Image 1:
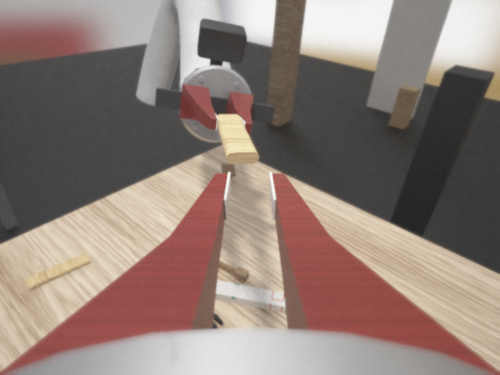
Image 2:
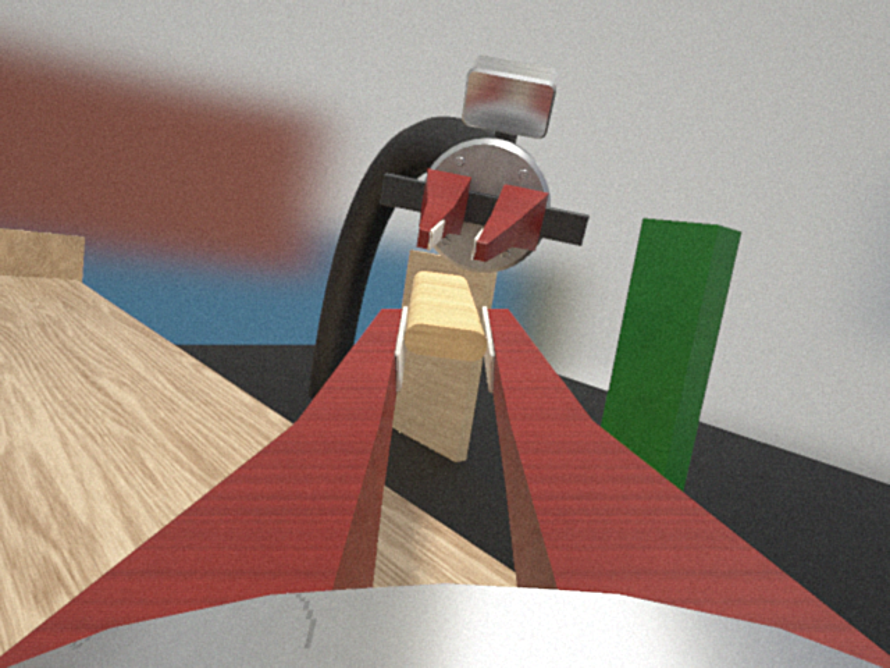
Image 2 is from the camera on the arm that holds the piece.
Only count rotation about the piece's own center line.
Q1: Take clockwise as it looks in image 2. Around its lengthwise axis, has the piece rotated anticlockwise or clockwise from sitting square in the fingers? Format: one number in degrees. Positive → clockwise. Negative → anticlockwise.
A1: 8
